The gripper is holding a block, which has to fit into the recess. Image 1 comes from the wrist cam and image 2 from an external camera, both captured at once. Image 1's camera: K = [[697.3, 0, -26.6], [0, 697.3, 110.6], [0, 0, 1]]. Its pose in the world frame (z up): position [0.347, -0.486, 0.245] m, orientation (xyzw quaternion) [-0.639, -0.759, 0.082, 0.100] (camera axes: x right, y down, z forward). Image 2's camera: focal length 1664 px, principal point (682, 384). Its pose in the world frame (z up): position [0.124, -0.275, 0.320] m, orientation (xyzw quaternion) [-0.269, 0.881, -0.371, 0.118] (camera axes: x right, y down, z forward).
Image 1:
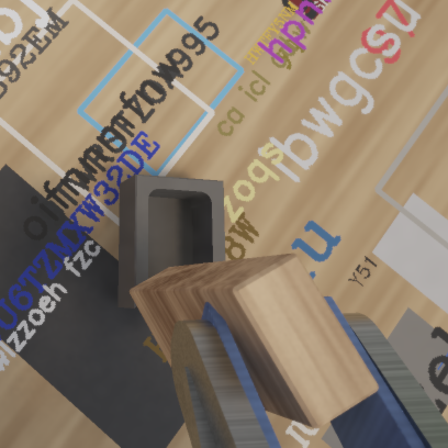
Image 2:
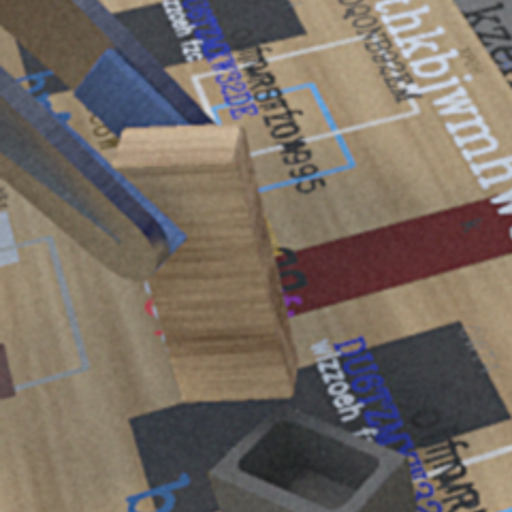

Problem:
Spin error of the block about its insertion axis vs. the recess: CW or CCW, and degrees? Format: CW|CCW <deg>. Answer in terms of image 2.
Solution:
CCW 32

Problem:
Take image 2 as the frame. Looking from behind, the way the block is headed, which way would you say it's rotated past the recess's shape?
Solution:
Counterclockwise.

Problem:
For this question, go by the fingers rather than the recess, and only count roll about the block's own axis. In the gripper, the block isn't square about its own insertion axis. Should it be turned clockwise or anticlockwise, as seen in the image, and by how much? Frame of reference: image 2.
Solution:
clockwise, 25°

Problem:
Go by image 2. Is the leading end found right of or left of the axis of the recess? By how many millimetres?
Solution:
9.0 mm left

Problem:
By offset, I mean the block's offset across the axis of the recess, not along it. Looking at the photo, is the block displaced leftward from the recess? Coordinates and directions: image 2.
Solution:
Yes

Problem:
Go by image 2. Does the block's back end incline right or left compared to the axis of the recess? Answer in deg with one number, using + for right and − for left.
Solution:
0

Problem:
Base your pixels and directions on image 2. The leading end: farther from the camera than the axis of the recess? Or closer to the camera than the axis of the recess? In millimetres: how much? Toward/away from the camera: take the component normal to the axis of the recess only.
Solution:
18.1 mm farther

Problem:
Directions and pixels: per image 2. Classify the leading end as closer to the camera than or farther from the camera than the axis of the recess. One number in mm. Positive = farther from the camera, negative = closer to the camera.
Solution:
+18.1
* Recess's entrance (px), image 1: (180, 242)
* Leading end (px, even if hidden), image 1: (173, 322)
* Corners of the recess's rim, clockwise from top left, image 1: (148, 187), (211, 192), (213, 300), (148, 295)
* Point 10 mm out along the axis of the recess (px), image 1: (194, 240)
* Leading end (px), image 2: (242, 381)
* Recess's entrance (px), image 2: (308, 463)
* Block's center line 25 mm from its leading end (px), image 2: (218, 292)
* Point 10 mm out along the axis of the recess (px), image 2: (300, 430)
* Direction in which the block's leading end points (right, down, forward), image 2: [0.01, 0.72, 0.70]
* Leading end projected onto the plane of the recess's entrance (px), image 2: (251, 416)
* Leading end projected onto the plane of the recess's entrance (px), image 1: (160, 320)

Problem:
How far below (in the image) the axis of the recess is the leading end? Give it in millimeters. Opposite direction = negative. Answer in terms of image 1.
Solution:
+18.8

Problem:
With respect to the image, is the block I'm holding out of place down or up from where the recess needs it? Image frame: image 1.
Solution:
down
